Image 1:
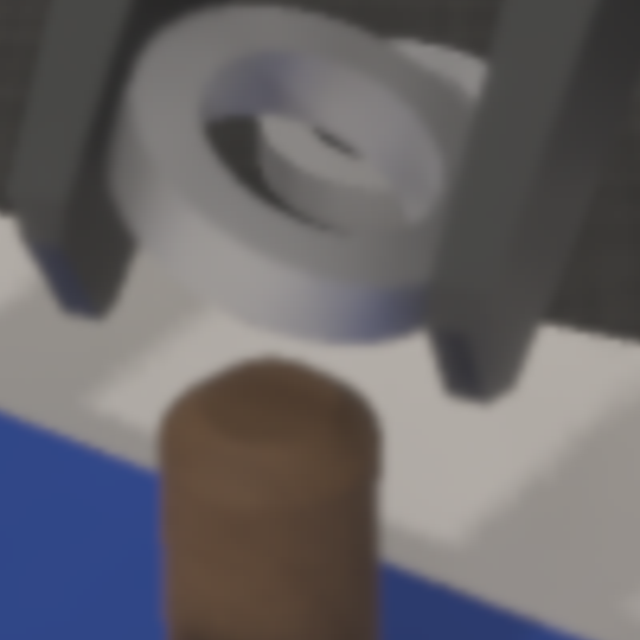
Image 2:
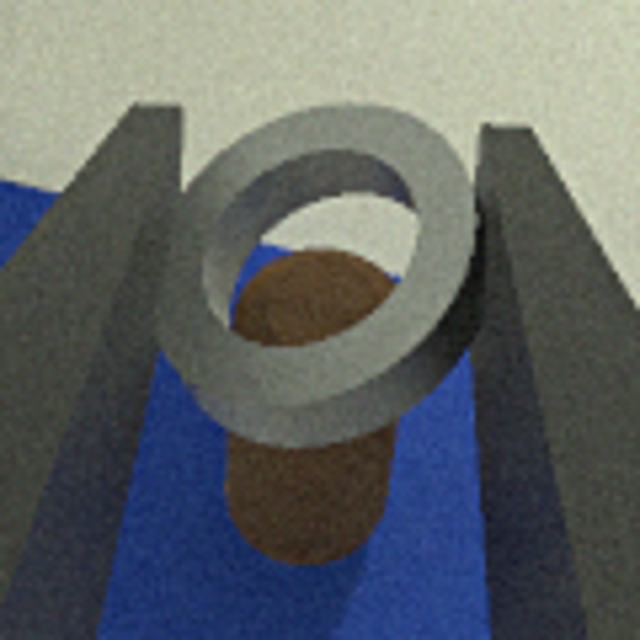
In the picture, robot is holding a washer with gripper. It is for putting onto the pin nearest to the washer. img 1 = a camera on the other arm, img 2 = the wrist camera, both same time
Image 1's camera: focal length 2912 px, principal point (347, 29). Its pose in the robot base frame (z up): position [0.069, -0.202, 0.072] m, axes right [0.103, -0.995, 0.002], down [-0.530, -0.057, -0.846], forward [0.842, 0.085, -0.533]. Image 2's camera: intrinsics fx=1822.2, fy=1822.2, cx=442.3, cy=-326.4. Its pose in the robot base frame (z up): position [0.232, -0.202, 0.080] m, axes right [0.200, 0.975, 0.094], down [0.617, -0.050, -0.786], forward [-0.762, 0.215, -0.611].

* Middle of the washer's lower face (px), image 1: (291, 203)
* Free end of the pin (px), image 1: (269, 400)
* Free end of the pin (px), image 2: (324, 305)
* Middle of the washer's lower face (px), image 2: (334, 288)
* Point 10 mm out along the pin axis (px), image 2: (334, 199)
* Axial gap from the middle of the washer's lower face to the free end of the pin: 8.2 mm
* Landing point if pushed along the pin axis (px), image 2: (325, 373)
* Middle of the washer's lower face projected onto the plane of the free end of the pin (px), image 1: (292, 344)
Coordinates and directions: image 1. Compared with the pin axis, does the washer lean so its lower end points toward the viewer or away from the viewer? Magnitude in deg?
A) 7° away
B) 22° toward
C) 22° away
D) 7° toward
A
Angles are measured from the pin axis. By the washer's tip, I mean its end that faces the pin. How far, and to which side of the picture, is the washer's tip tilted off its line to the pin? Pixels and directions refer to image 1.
20° to the left
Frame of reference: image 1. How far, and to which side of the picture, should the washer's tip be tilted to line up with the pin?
20° to the right
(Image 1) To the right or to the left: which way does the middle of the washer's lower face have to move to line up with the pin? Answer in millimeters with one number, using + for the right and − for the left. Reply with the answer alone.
-1.1
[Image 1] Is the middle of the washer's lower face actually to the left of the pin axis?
No
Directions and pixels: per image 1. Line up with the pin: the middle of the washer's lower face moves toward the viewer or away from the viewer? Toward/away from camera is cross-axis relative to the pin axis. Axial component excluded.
Toward
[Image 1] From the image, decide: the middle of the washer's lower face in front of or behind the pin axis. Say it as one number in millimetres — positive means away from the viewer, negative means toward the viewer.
4.1
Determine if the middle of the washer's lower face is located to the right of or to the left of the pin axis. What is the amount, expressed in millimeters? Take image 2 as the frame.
Right, 0.4 mm
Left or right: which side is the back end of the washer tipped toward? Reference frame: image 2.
Left
